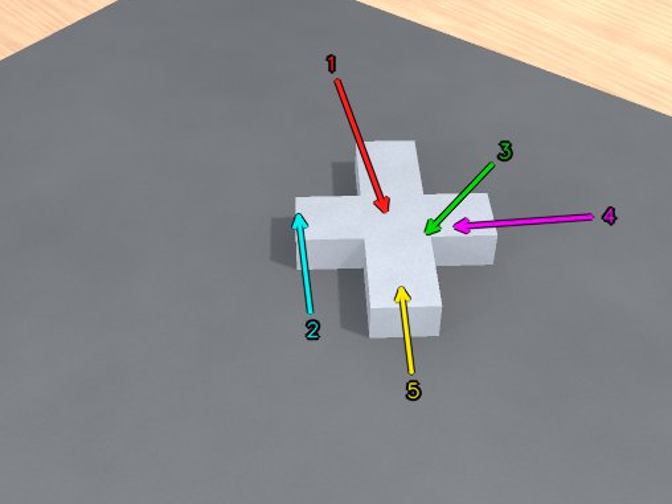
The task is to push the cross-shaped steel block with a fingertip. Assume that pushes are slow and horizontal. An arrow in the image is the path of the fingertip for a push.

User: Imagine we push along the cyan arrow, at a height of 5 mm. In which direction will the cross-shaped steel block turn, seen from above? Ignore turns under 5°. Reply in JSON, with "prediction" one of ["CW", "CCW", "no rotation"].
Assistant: {"prediction": "CW"}
